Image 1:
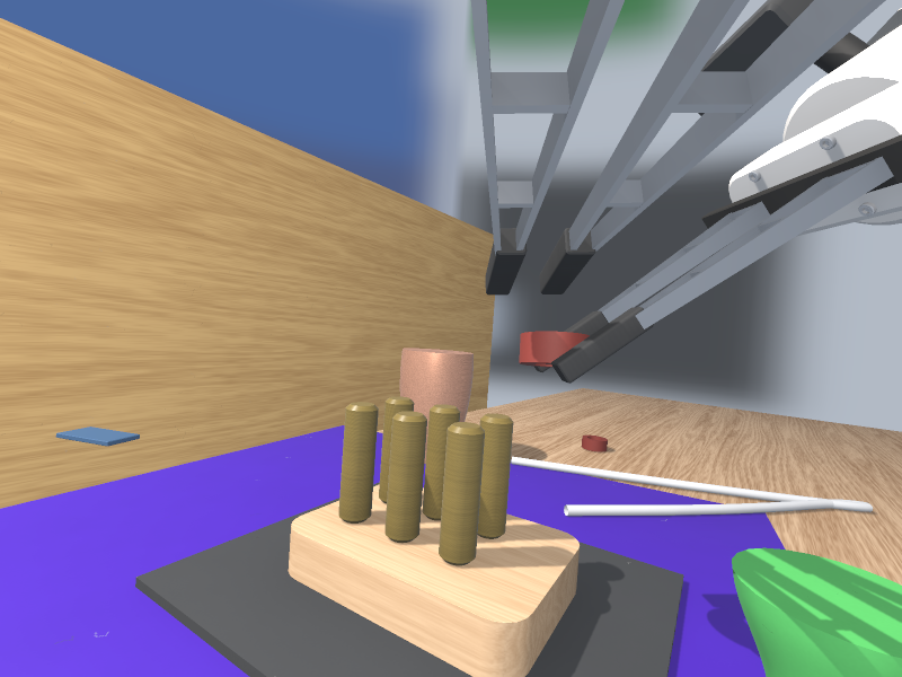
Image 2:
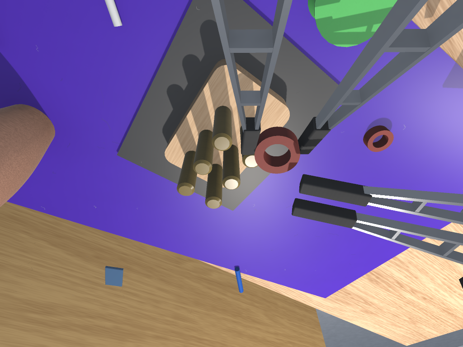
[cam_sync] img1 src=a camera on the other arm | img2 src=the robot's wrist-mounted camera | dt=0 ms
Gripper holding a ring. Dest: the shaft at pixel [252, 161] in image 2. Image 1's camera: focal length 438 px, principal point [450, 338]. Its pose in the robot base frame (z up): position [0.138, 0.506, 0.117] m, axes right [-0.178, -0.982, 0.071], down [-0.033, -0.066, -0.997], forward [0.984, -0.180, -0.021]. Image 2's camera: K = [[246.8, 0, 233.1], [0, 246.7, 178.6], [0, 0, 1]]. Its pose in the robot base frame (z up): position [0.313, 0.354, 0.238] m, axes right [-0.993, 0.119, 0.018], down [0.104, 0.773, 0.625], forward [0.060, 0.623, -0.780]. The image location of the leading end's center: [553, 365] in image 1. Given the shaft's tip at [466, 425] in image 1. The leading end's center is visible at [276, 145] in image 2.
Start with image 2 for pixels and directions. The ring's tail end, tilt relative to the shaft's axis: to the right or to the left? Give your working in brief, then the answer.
Leading end at [276, 145]
10 mm back along its center line: [276, 154]
If it were straight, that would be at [279, 154]
The difference has a component of 2.1 px to the left
At about 1.73 px/mm, that's 2.1 / 1.73 = 1.2 mm
Its tail end leans asin(1.2 / 10) = 7° that way, so its leading end points to the right
=> left
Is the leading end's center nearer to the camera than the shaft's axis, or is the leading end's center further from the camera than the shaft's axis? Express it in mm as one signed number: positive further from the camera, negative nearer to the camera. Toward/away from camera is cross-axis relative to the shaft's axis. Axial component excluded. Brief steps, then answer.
Image 2: leading end at [276, 145], shaft at [252, 161]
Image 1: leading end at [553, 365], shaft at [466, 425]
Let g be the gap along the axis, d the offset away from image 2's camera, and s the offset to the right in image 2
s ≈ 18.5 mm
In image 2 it looks -7.6 mm out along the axis: 0.57 g + 0.82 d - 0.07 s = -7.6
In image 1 it looks 24.7 mm out along the axis: 0.98 g - 0.07 d - 0.2 s = 24.7
Solving: g = 27.1 mm, d = -26.5 mm
=> -26.5
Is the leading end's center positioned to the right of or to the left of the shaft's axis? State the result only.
right
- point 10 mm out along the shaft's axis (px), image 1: [468, 400]
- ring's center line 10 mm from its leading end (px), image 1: [555, 339]
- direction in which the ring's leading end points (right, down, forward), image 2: [0.11, -0.62, 0.78]
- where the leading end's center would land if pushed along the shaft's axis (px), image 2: [270, 125]
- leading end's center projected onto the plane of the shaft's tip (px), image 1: [548, 436]
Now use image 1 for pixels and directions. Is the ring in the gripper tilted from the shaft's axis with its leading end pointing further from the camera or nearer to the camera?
nearer
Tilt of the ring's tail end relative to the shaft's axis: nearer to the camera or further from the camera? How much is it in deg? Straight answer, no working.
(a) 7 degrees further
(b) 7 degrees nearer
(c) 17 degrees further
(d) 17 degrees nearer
a
